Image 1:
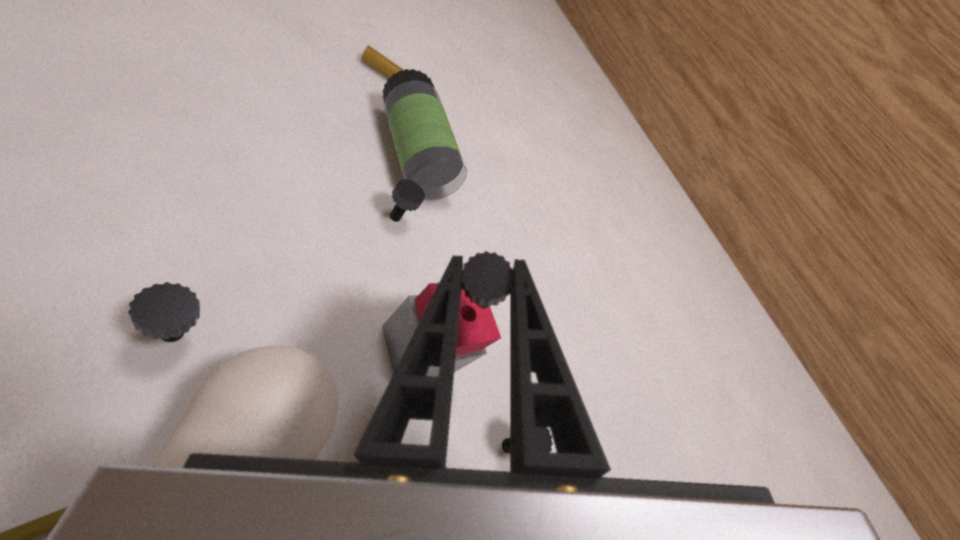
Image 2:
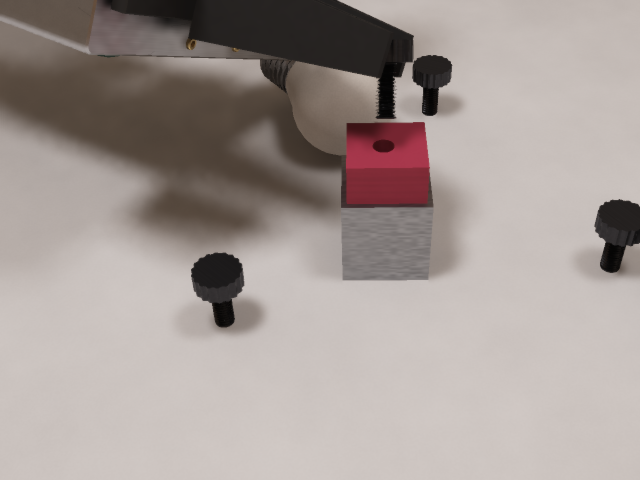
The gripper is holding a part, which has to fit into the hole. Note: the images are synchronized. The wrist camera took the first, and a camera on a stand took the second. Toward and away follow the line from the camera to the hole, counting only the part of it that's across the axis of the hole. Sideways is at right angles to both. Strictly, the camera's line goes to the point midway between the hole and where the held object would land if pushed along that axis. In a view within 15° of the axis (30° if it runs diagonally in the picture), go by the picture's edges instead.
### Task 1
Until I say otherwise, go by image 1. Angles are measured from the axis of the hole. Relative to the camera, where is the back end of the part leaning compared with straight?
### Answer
Toward the camera
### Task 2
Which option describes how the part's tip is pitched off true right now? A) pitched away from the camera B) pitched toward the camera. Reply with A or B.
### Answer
A
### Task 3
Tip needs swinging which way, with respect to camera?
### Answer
Toward the camera.
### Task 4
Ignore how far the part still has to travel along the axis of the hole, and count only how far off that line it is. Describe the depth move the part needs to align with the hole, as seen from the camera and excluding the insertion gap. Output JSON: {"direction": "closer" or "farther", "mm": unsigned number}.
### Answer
{"direction": "closer", "mm": 0.8}
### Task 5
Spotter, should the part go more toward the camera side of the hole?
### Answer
Yes
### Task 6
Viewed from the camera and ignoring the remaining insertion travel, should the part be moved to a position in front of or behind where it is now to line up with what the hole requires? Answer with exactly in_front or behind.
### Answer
in_front
